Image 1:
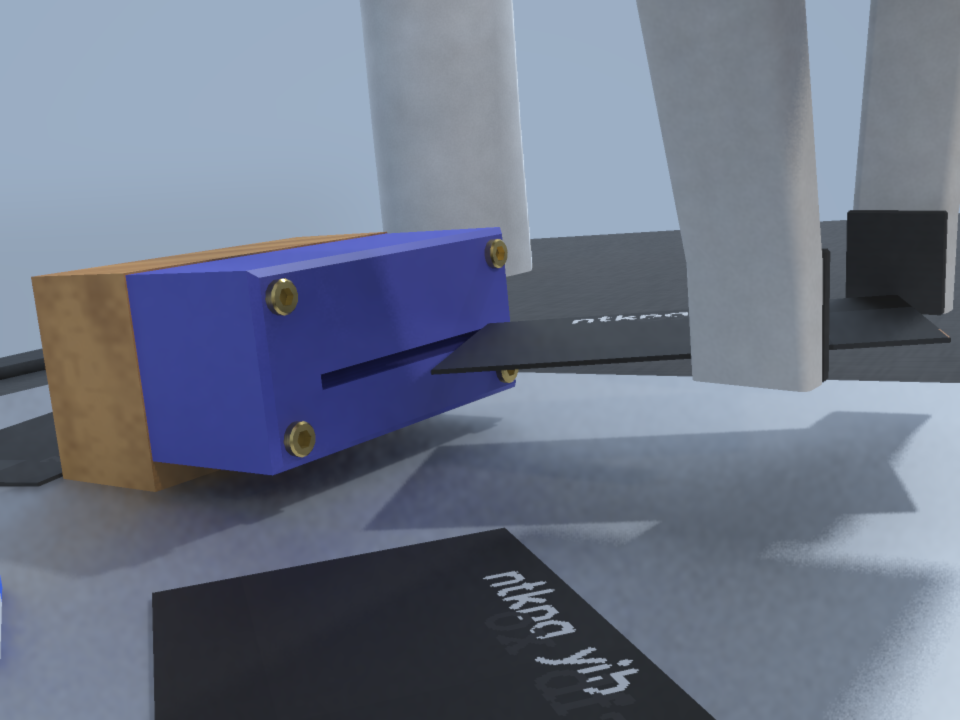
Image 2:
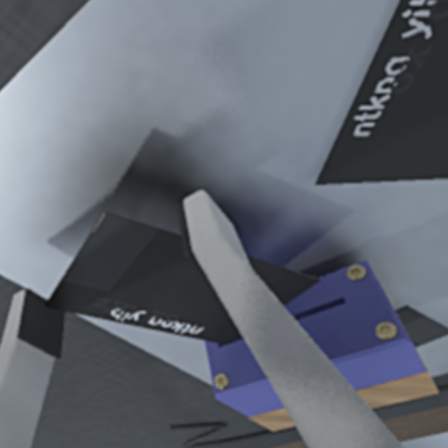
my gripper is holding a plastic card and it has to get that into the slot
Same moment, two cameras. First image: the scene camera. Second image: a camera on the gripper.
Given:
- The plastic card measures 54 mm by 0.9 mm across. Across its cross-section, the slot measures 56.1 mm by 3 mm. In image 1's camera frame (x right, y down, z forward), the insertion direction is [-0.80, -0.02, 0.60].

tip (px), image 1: (462,346)
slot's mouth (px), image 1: (417,354)
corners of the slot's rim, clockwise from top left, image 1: (320,374), (496,324), (497,337), (322,390)
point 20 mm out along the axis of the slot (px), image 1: (495,356)
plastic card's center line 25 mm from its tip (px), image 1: (588,337)
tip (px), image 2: (268,315)
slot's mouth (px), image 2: (276,324)
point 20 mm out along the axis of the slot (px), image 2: (257,305)
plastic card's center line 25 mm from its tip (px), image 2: (219,303)
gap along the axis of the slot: 12.9 mm
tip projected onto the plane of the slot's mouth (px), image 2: (280,327)
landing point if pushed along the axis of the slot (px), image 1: (412,345)
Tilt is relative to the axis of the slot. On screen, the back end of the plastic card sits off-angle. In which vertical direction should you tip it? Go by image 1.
Down
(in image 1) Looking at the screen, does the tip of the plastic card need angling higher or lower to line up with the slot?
Higher
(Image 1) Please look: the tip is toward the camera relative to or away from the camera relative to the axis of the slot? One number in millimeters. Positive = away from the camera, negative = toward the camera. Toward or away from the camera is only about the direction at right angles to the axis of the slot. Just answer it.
-1.6
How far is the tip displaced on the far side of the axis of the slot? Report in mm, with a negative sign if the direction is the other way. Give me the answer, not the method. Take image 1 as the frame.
-1.6
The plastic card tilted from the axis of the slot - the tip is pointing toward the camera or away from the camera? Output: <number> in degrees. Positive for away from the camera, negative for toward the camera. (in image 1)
-25
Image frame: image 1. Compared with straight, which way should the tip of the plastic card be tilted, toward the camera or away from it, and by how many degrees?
Away from the camera, 25°
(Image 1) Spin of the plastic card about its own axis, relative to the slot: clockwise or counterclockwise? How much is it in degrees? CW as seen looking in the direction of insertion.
0°
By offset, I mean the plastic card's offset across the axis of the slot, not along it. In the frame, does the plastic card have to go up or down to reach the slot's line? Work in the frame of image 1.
It has to go down in the frame.
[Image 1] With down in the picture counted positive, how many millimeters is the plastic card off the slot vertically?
-1.8 mm
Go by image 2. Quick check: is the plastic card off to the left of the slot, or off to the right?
It's off to the right.
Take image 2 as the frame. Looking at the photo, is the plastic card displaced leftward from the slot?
No
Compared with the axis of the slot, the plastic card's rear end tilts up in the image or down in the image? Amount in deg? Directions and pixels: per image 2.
1° down
